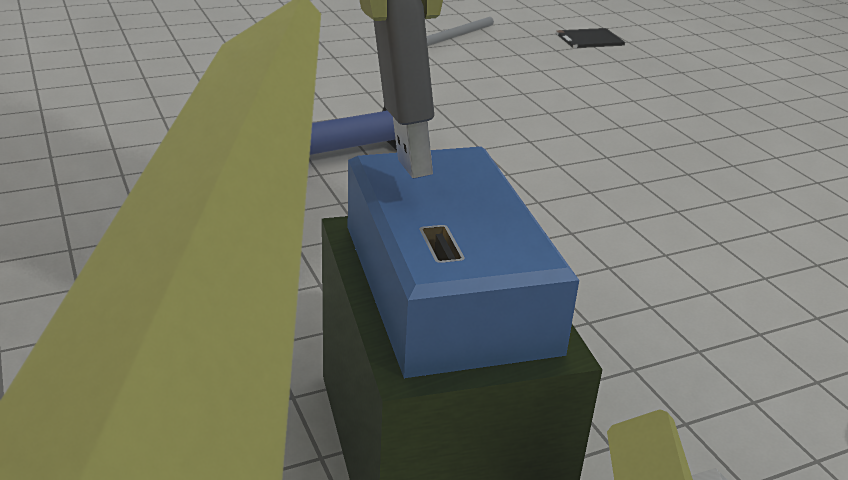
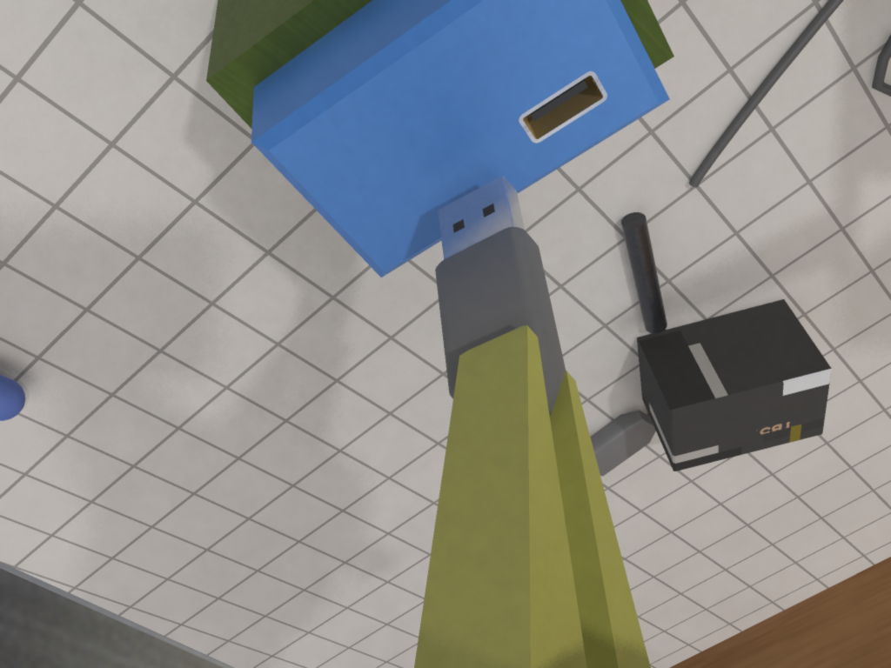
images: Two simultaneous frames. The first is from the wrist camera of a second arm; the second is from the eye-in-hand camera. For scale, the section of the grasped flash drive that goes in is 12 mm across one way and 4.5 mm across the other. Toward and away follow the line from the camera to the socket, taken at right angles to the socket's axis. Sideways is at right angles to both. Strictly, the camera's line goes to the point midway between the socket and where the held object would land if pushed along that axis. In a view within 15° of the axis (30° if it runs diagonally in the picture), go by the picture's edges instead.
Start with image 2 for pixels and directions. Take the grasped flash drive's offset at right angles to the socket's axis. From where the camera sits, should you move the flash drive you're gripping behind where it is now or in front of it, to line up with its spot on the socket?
In front
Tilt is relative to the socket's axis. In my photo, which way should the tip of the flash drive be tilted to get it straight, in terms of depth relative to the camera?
Away from the camera
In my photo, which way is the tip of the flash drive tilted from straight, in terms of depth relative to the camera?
Toward the camera
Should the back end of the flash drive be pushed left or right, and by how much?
Right, 6°
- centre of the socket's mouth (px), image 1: (441, 243)
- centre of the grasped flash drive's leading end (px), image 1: (415, 167)
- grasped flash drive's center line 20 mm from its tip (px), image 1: (404, 74)
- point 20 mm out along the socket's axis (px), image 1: (448, 152)
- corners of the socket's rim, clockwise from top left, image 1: (422, 228), (444, 226), (461, 258), (438, 261)
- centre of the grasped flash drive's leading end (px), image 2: (476, 200)
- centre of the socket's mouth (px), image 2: (562, 107)
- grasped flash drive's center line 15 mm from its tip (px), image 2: (488, 272)
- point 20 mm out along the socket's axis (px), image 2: (598, 176)
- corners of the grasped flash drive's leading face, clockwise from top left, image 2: (436, 209), (503, 174), (517, 191), (452, 225)
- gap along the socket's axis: 7.7 mm
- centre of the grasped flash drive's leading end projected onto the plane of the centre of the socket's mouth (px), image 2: (468, 174)
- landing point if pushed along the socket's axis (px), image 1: (413, 199)
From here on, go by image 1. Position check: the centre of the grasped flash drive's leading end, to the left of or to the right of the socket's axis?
left
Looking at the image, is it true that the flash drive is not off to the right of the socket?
Yes
